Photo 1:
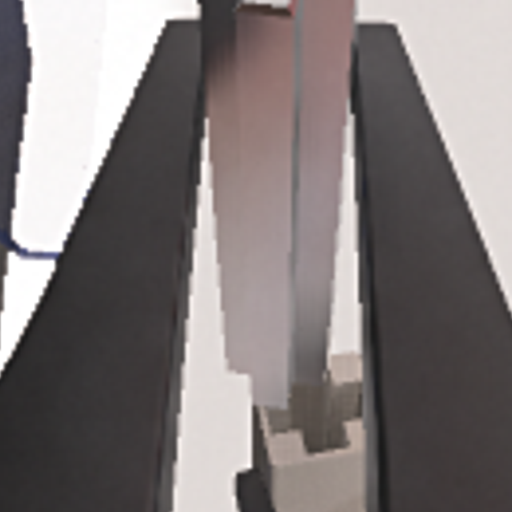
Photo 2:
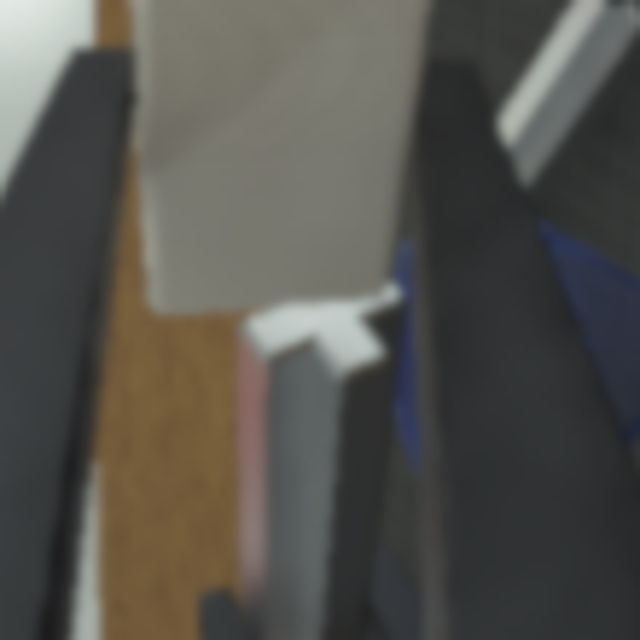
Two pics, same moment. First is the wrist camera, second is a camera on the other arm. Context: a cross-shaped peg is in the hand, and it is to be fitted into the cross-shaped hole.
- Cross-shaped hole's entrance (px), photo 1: (317, 407)
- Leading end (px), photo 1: (278, 366)
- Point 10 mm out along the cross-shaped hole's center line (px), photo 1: (319, 386)
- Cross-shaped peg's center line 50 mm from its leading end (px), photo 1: (279, 230)
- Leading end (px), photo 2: (324, 309)
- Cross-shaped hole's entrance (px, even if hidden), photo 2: (258, 215)
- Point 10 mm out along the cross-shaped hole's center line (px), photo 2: (255, 269)
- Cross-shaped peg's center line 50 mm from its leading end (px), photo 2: (312, 513)
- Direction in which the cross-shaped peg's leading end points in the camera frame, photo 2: [0.01, -0.78, -0.62]
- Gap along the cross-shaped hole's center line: 20.2 mm
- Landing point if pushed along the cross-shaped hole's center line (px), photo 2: (335, 203)
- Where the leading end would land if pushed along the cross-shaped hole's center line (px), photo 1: (277, 410)

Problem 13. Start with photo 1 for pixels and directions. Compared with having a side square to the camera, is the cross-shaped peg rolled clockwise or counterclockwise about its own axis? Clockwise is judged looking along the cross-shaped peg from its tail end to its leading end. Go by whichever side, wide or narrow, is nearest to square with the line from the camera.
Clockwise

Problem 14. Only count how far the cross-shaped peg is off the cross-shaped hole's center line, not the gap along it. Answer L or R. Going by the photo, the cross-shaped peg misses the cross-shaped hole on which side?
L

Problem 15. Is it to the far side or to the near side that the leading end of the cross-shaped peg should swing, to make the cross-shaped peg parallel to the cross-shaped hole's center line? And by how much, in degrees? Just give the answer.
Near side, 2 deg

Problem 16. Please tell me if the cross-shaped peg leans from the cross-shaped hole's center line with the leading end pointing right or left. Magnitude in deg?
Right, 1 deg

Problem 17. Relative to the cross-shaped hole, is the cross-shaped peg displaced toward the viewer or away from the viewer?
Toward the viewer

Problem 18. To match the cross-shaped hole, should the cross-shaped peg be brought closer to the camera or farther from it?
Farther

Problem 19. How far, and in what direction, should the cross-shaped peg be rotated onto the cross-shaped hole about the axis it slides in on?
22 degrees counterclockwise

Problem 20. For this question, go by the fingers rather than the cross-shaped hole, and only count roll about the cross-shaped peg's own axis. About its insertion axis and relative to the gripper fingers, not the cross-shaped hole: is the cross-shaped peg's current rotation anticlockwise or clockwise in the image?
clockwise

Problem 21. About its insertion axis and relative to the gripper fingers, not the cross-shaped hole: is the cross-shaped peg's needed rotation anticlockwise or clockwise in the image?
anticlockwise
